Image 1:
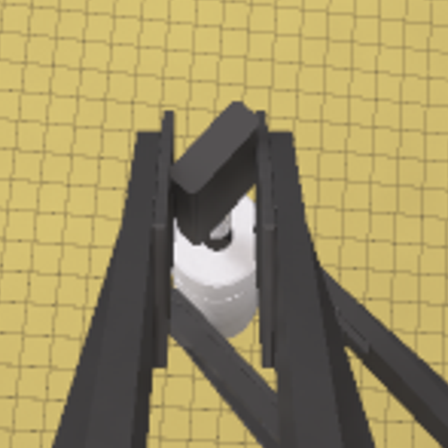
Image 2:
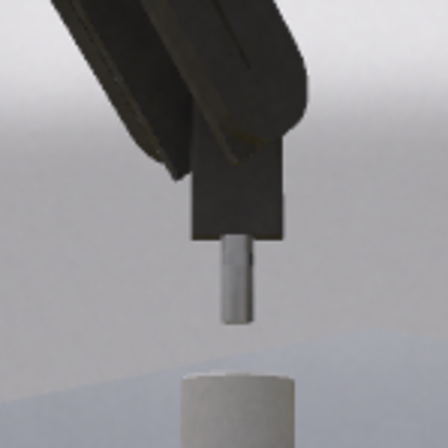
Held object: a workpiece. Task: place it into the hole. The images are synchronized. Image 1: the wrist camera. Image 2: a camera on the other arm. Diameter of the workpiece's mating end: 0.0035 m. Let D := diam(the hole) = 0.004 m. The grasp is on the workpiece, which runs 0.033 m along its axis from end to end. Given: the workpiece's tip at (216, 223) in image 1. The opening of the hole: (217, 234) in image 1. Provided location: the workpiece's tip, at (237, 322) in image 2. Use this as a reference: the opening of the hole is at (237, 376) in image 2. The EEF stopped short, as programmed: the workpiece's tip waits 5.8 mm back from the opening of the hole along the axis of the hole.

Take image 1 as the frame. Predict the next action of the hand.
It's lined up and straight, so slide it straight in.
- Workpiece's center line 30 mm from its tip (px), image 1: (214, 153)
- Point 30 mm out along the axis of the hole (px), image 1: (216, 169)
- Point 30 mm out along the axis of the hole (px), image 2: (237, 104)
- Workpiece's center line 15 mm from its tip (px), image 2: (236, 186)
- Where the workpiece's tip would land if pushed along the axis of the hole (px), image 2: (237, 376)
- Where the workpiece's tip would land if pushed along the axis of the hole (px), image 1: (216, 234)
